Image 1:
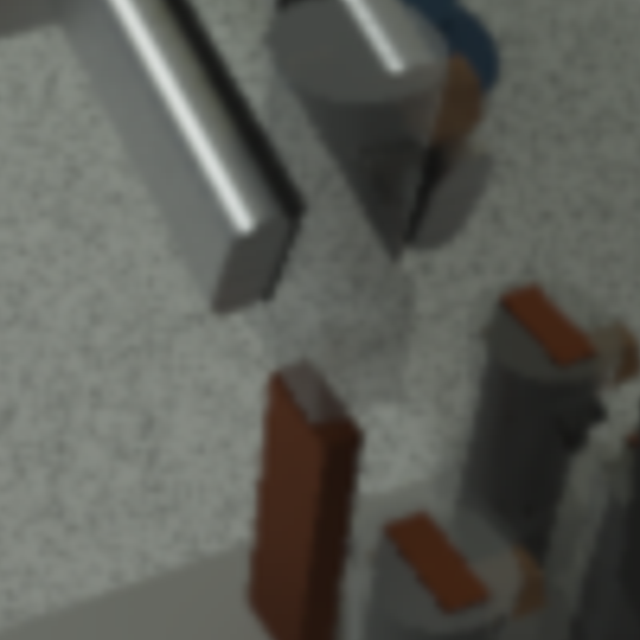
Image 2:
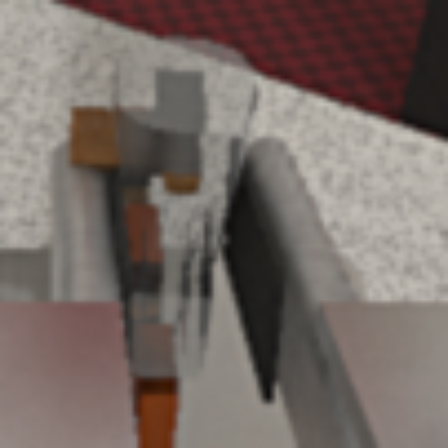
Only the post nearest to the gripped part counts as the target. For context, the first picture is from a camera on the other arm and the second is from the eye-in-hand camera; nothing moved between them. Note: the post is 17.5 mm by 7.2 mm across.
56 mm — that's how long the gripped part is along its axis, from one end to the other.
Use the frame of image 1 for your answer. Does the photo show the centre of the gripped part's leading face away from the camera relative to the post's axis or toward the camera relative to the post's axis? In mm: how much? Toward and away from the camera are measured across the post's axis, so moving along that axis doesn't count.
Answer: 0 mm
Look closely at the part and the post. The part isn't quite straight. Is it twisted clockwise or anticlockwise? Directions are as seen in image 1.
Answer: clockwise
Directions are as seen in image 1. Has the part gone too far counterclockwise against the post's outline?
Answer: No
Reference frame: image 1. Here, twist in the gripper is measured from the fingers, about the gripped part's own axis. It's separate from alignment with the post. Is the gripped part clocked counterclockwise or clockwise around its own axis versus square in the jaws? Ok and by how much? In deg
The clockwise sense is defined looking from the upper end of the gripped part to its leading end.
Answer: 4° clockwise
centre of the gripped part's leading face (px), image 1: [321, 358]
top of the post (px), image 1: [316, 401]
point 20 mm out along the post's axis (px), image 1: [327, 304]
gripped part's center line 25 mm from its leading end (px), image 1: [335, 229]
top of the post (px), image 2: [156, 358]
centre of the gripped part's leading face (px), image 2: [160, 324]
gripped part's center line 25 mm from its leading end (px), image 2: [170, 226]
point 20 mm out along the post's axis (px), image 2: [163, 284]
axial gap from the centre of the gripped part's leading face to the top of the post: 9 mm
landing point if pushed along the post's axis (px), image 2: [157, 358]
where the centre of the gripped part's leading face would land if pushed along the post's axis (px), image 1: [316, 402]
